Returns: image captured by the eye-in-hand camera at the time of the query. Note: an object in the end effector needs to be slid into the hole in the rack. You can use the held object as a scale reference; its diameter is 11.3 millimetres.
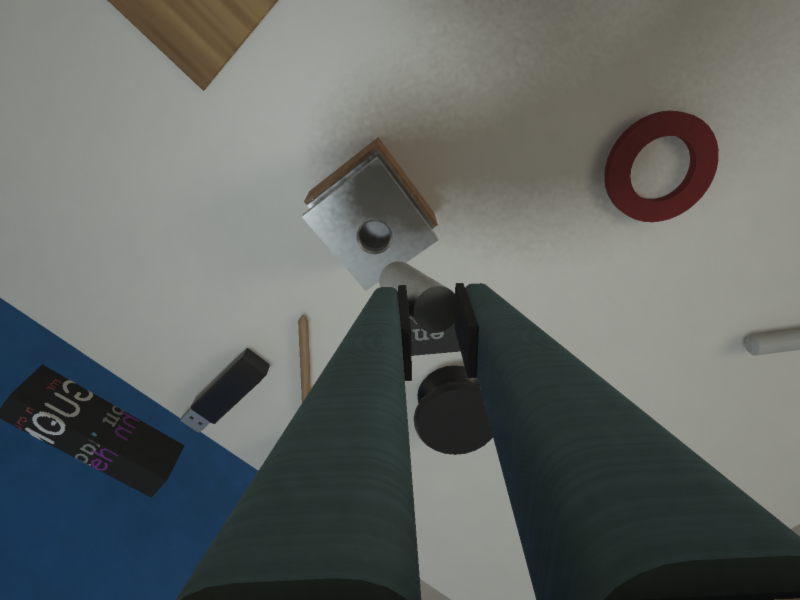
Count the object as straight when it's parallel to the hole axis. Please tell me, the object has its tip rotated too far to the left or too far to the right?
Too far to the left.
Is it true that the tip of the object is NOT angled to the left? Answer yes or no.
no
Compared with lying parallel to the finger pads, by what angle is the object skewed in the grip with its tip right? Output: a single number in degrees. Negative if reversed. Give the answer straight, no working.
-14
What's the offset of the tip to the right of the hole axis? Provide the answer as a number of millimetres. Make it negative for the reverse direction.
7.3
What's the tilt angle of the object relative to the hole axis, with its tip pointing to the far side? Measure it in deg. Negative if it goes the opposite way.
12
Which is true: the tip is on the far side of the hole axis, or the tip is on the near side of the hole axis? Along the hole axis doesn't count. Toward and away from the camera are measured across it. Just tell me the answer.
near side
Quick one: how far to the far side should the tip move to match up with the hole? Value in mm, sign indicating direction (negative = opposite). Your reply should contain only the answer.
1.8
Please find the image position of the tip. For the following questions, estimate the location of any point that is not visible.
[397, 280]
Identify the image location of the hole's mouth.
[374, 237]
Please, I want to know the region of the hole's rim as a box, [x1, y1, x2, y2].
[358, 221, 390, 252]
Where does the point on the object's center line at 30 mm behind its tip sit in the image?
[430, 305]
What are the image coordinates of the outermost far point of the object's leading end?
[398, 298]
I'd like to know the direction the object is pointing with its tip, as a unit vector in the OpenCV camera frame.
[-0.27, -0.23, 0.93]
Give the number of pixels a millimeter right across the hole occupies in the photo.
2.7
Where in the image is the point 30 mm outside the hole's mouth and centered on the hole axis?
[373, 268]
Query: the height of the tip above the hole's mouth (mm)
44.3 mm
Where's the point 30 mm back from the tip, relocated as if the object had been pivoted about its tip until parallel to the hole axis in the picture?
[401, 330]
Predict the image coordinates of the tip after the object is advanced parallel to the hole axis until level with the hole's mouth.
[394, 232]
